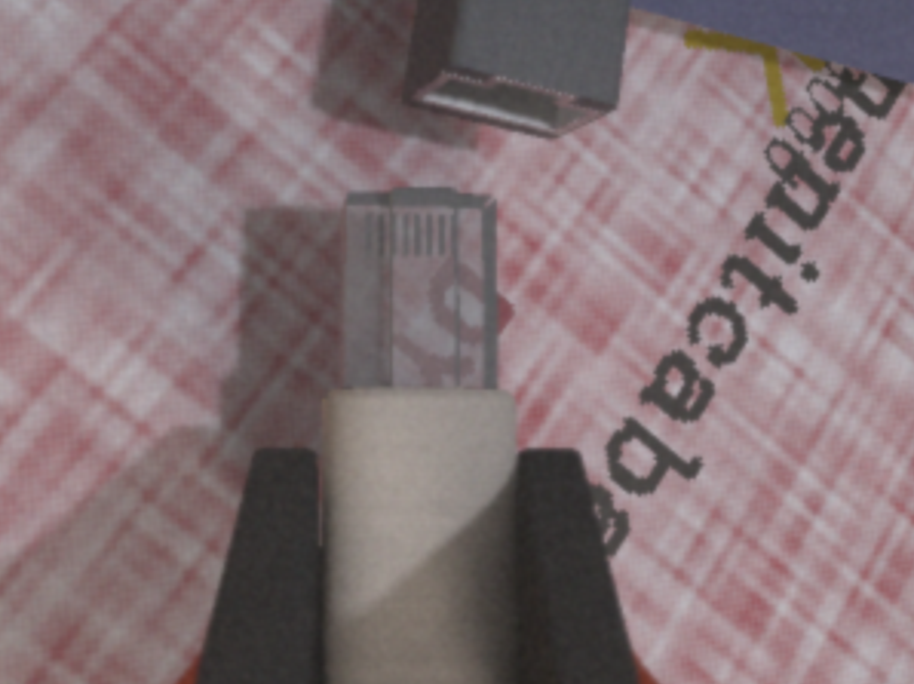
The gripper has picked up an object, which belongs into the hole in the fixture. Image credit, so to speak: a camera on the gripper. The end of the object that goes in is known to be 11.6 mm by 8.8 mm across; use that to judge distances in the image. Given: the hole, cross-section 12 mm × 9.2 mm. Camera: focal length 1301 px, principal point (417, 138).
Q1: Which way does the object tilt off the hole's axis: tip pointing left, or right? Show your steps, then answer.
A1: Tip at (416, 200)
30 mm back along its center line: (416, 598)
If it were straight, that would be at (353, 594)
The difference has a component of 62.8 px right
At about 13.55 px/mm, that's 62.8 / 13.55 = 4.6 mm
Its tail end leans asin(4.6 / 30) = 9° that way, so its tip points left
Final answer: left

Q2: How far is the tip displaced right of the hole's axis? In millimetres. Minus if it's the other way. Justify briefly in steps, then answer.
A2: Tip at (416, 200), hole at (505, 105)
Gap along the axis ≈ 9.3 mm
Pushed straight in, it lands at (434, 88)
Its miss has a component of 72.3 px left
Scale that way ≈ 12.24 px/mm
Offset = 72.3 / 12.24 = 5.9 mm
Final answer: -5.9

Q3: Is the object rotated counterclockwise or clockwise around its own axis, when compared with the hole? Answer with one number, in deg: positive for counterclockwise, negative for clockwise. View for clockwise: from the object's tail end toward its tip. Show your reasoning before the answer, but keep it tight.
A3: Across its tip, its midline runs from (343, 198) to (488, 201)
Matched to the hole, that would run from (345, 195) to (485, 204)
So it's rolled about 11° counterclockwise
Final answer: 11
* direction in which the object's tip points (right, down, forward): [0.00, -0.97, 0.23]
